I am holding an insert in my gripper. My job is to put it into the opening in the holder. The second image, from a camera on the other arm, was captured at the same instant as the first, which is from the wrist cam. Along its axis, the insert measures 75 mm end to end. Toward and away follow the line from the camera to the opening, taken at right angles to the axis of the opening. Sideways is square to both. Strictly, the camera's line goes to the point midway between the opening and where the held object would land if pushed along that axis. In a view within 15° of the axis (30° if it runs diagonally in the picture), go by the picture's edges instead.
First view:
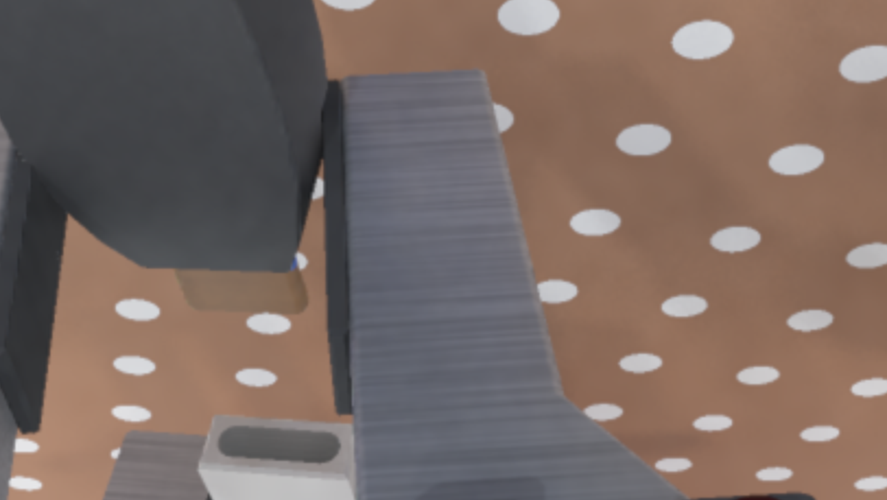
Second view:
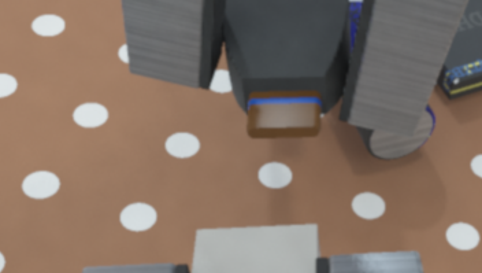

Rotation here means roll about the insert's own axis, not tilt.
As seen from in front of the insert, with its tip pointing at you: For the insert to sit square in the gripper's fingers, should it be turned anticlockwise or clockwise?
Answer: Clockwise
